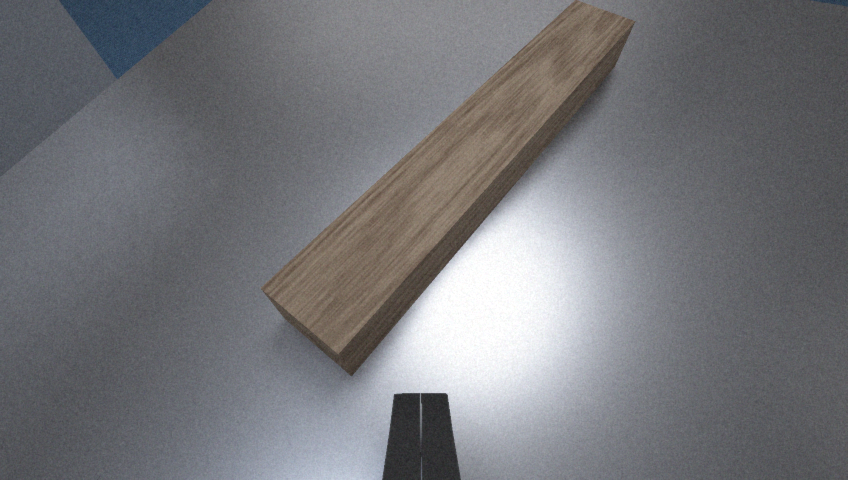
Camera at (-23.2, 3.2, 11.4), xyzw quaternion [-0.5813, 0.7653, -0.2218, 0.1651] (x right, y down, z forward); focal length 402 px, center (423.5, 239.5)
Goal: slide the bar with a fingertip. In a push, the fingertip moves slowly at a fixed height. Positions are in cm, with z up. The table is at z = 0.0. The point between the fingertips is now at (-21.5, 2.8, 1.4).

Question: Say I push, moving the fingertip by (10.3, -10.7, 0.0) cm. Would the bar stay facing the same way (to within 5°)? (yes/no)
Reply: yes

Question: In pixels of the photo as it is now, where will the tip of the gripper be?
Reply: (606, 67)

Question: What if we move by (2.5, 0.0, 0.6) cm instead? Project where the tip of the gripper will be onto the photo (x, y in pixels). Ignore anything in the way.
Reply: (394, 299)

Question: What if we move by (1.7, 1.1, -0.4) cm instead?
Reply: (364, 351)
